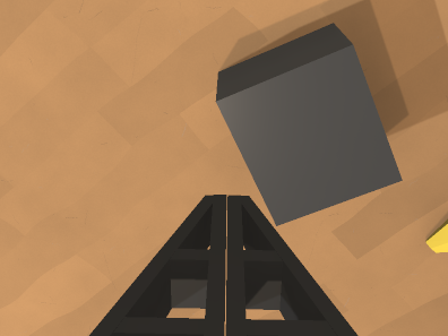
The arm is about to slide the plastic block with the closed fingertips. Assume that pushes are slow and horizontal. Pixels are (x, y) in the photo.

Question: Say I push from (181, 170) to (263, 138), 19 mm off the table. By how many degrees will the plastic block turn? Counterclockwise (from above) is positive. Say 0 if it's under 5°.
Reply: 0
